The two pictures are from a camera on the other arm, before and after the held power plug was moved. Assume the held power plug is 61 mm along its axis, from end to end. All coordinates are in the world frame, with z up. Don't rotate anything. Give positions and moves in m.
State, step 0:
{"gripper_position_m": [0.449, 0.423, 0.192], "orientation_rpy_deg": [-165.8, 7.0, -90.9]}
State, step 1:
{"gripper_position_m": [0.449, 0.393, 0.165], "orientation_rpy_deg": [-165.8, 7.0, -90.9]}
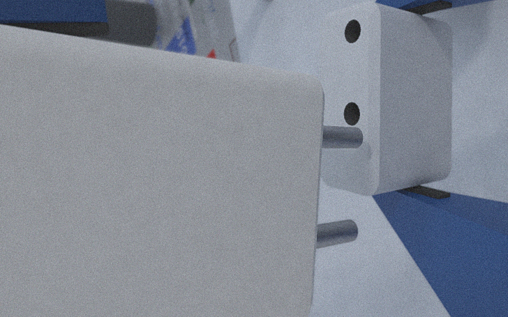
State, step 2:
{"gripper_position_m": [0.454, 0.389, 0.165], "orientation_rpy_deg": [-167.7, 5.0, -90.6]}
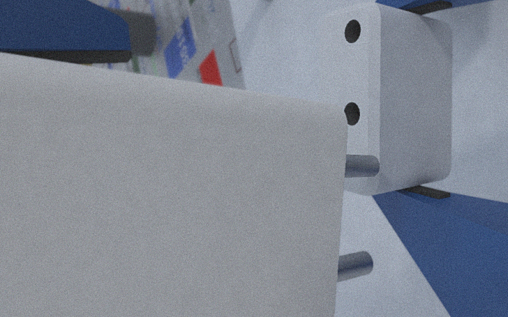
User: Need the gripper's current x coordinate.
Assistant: 0.454
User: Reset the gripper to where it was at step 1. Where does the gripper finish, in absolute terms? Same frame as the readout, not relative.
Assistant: [0.449, 0.393, 0.165]
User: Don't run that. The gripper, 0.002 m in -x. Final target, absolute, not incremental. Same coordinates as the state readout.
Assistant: [0.452, 0.389, 0.165]
